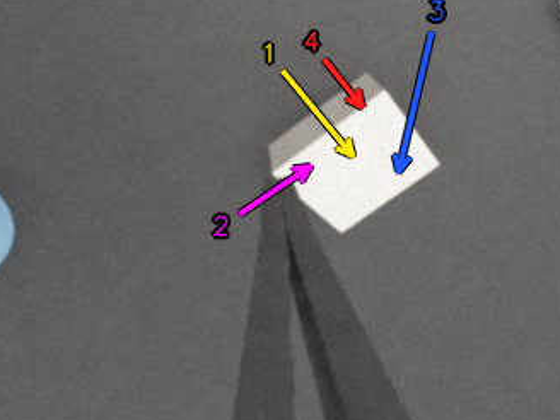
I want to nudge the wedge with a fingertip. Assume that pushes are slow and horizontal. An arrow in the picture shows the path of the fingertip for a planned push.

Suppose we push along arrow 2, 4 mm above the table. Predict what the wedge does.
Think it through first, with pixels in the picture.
The push goes from [240, 213] to [309, 166].
In the picture, it goes mostly right.
The center of mass is at [347, 150]. Projected to the push's height, it's at [345, 145].
The push's line passes through the center of mass.
Pushing right, through the center of mass, slides it with almost no turn.
Answer: It slides along with almost no turn.
